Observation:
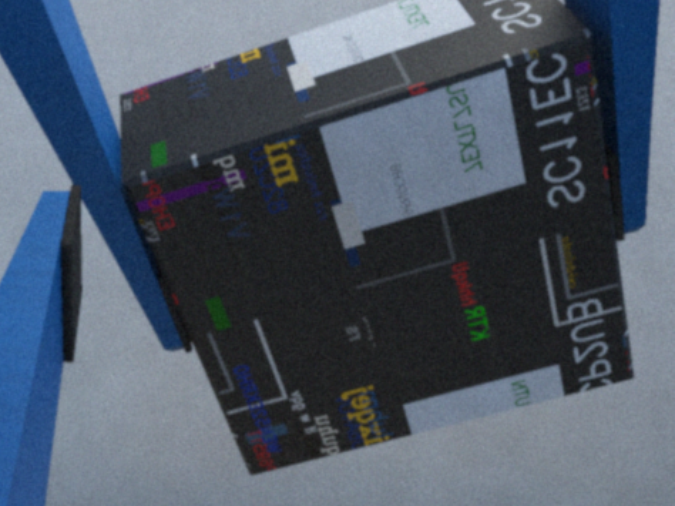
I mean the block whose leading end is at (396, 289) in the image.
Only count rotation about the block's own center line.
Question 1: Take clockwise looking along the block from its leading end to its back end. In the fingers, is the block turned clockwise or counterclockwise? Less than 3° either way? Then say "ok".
ok

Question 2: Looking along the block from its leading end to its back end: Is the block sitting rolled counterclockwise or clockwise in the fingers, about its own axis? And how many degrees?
counterclockwise, 2°

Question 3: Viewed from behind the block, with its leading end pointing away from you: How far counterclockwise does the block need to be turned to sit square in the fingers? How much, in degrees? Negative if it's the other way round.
2
